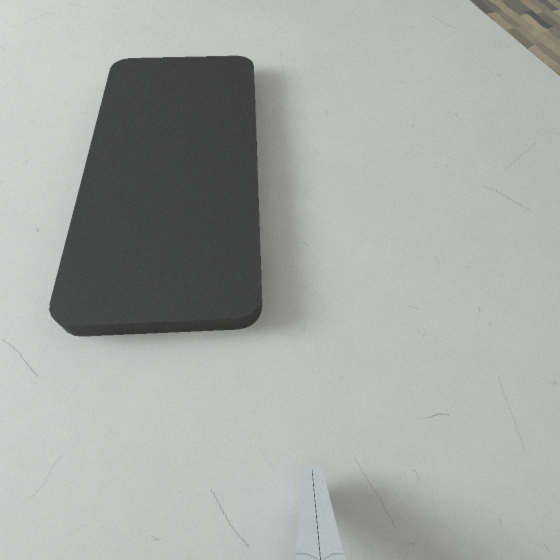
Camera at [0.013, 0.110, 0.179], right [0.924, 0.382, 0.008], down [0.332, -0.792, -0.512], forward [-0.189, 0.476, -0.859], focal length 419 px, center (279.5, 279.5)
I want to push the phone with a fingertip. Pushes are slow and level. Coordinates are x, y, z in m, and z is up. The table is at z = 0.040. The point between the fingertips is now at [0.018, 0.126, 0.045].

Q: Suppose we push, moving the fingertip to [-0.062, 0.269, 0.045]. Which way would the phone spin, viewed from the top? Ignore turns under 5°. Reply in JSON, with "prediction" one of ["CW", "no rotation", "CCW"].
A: {"prediction": "no rotation"}

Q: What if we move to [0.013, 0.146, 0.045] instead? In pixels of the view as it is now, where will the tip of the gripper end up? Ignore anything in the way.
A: [319, 405]
